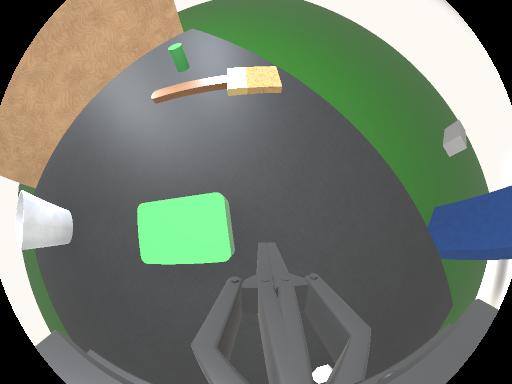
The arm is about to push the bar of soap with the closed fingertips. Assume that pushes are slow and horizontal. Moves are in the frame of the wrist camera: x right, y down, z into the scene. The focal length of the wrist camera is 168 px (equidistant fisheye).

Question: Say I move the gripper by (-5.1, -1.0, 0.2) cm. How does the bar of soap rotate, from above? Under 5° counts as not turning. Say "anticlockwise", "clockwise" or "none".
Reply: none
